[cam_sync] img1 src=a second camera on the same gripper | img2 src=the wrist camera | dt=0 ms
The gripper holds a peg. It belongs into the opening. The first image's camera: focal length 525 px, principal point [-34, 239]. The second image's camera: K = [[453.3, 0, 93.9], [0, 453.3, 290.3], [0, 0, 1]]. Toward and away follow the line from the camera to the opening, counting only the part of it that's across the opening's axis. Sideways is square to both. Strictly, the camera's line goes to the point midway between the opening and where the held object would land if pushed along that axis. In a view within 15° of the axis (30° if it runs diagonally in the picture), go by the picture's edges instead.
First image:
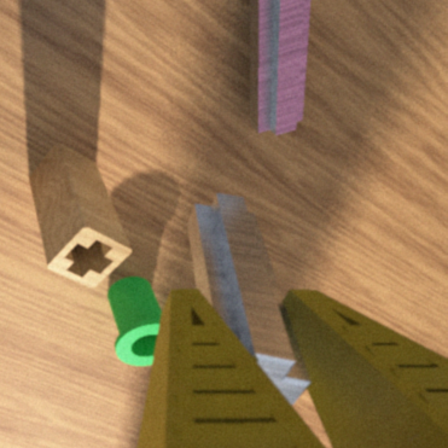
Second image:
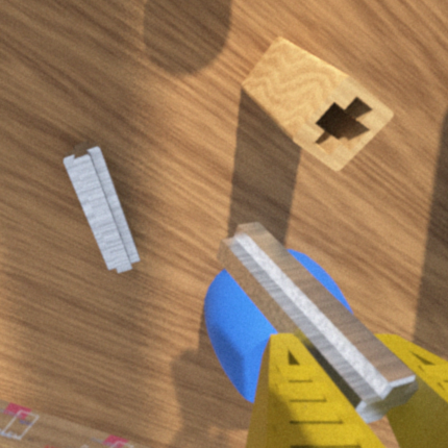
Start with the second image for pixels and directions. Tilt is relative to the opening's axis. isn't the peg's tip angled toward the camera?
yes
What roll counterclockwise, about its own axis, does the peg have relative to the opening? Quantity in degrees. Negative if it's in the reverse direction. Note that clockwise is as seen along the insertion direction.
29
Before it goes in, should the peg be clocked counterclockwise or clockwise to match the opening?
clockwise
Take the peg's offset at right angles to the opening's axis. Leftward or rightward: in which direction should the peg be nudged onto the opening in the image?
Rightward
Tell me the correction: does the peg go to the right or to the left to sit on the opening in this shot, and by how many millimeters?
To the right, 30 millimeters
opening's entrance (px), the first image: [89, 259]
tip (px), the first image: [219, 217]
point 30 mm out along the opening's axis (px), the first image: [119, 358]
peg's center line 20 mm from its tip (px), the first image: [234, 279]
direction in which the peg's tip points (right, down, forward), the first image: [0.25, -0.58, 0.78]
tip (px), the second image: [239, 243]
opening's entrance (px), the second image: [342, 126]
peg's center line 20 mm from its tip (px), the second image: [294, 302]
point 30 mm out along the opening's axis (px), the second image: [426, 191]
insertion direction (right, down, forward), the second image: [-0.03, -0.63, 0.77]
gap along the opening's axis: 0.012 m
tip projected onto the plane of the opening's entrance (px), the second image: [226, 216]
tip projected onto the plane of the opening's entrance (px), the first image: [198, 185]
